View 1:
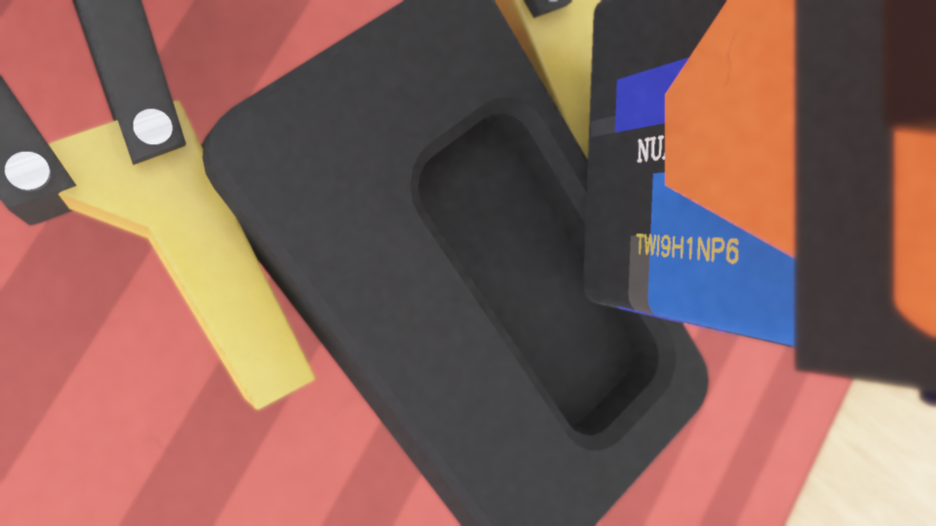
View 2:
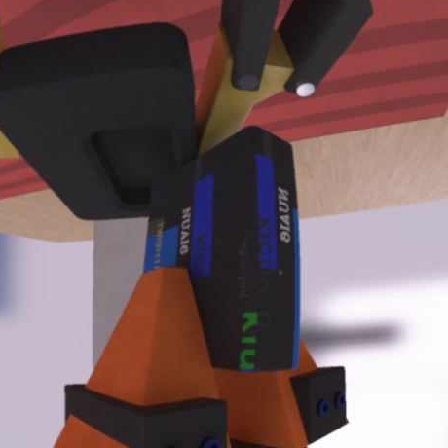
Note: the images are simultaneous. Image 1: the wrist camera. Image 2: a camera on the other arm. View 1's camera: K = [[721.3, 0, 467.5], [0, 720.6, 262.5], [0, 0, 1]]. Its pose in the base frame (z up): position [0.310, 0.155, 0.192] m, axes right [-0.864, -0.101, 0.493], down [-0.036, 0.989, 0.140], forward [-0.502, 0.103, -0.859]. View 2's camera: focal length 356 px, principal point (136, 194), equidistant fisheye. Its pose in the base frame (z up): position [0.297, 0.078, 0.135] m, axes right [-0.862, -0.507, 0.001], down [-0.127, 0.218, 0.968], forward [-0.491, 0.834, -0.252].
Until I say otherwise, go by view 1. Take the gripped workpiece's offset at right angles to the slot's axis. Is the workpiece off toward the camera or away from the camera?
away from the camera

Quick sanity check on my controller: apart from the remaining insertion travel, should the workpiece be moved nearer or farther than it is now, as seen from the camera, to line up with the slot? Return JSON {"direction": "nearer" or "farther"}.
{"direction": "nearer"}

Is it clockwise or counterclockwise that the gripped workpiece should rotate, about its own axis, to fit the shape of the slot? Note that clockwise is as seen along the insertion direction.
counterclockwise

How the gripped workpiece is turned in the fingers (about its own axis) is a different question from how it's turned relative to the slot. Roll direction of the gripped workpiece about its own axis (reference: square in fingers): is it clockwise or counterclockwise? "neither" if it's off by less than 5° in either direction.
neither

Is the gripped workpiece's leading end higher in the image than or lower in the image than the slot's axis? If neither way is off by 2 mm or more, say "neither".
higher

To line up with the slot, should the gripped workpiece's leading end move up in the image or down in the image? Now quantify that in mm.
18.4 mm down

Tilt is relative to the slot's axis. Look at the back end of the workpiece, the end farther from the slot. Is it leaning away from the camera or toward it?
Toward it

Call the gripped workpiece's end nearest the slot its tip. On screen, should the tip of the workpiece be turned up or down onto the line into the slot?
down

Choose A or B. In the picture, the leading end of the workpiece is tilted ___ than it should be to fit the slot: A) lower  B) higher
B
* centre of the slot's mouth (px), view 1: (556, 279)
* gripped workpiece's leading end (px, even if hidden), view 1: (630, 154)
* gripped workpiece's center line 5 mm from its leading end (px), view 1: (649, 152)
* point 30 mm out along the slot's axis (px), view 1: (697, 285)
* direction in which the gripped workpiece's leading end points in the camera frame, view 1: [-0.35, -0.07, 0.93]
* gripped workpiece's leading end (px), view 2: (214, 168)
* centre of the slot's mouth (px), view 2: (141, 178)
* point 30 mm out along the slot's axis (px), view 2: (143, 274)
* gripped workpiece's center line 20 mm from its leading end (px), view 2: (212, 236)
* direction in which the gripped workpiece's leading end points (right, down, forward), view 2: [0.11, -0.92, 0.38]
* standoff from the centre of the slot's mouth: 2.6 mm
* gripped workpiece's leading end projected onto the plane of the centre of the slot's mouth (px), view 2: (213, 160)
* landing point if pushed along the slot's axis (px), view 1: (620, 156)
